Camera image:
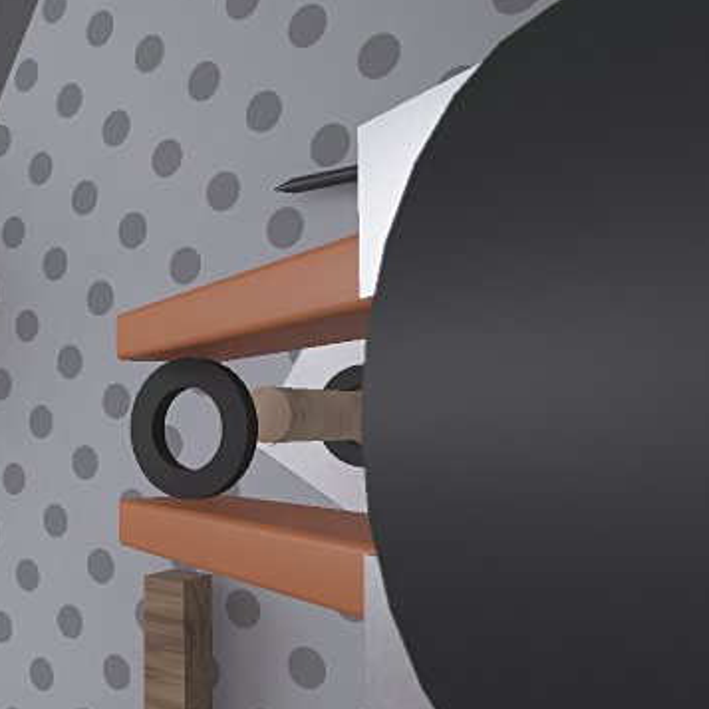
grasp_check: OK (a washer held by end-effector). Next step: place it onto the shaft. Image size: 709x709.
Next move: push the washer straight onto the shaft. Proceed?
Not yet. Move the washer 2.7 mm up in the image and 2.0 mm toward the camera. Then push it straight on.
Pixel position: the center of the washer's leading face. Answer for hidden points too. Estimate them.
[197, 428]
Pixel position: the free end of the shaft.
[265, 414]
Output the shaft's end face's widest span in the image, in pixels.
57 px
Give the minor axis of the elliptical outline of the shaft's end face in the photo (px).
50 px
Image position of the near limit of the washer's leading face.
[259, 428]
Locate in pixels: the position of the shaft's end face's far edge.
[240, 415]
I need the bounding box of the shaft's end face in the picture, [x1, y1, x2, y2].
[240, 386, 290, 443]
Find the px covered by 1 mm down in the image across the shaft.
4.7
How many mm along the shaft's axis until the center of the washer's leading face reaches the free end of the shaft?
22.5 mm
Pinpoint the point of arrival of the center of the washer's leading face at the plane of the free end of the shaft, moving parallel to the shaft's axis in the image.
[256, 427]
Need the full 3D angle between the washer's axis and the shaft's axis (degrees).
0°
